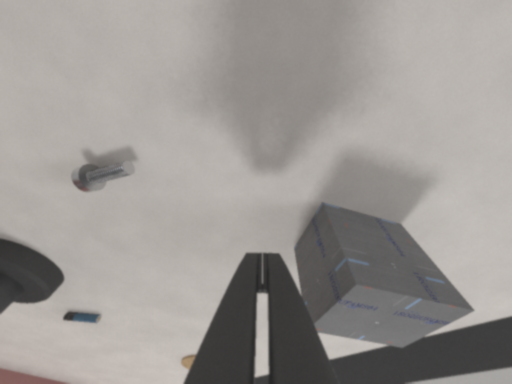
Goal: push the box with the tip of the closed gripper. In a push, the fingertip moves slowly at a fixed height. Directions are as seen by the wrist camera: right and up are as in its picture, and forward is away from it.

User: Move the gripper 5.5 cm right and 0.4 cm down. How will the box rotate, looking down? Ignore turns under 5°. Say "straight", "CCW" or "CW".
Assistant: CW
